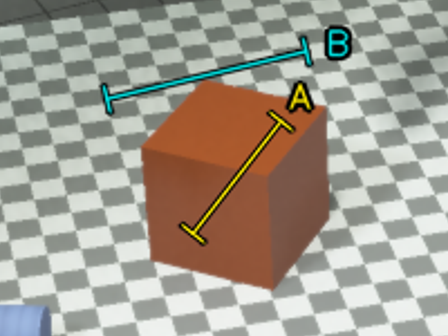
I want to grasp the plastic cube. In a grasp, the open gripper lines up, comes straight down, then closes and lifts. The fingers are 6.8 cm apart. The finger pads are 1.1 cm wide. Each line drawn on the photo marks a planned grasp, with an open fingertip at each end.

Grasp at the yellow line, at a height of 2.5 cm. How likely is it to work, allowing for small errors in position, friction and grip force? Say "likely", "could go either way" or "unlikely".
likely
